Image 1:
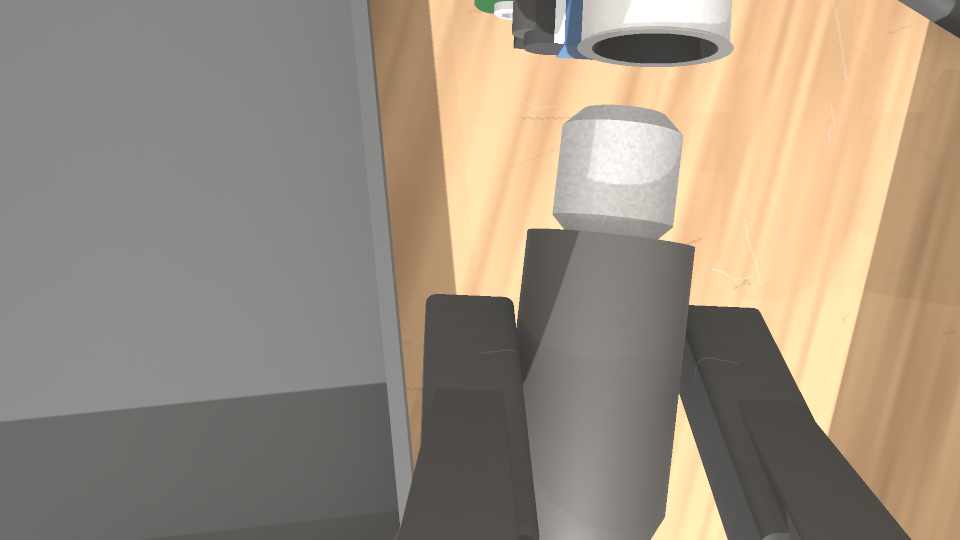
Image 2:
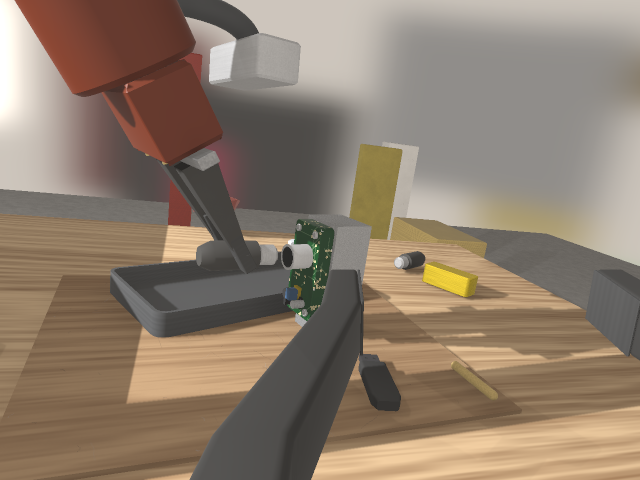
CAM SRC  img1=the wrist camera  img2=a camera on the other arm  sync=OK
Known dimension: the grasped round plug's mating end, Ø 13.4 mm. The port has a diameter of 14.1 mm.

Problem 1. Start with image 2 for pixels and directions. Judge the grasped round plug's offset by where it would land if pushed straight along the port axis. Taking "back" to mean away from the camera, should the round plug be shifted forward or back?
forward
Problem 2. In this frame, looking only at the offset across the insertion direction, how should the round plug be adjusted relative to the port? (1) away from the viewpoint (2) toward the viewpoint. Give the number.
2
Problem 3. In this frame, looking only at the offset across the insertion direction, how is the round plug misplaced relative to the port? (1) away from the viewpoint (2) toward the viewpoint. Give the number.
1
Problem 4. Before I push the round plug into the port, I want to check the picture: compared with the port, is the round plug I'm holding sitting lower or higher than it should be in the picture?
higher
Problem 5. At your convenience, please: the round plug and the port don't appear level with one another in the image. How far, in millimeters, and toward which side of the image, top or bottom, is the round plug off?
Toward the top, 2.1 mm
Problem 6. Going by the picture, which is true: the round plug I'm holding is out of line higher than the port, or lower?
higher
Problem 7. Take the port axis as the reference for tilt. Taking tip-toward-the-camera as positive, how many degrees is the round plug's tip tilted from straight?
4 degrees
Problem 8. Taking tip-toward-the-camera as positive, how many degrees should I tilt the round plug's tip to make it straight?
-4 degrees
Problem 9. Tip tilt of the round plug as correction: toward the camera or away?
As correction, the tip should be tilted 4° away from the camera.
